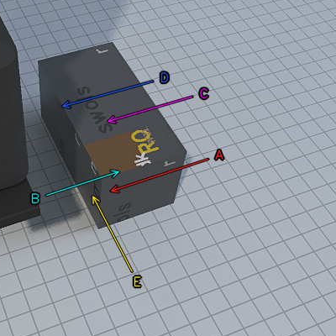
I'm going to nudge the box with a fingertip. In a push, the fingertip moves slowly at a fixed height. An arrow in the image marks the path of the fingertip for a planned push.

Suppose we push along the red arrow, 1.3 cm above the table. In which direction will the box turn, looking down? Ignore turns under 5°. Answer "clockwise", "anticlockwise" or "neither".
clockwise
